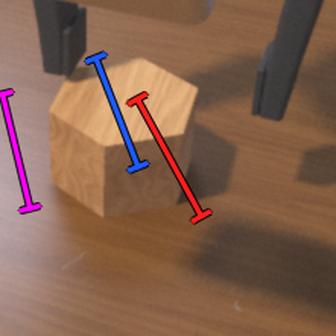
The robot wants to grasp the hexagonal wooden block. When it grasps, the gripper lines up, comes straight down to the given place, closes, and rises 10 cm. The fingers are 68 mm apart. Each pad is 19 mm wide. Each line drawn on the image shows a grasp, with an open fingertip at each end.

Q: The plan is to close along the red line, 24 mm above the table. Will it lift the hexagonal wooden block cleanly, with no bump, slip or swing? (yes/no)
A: no
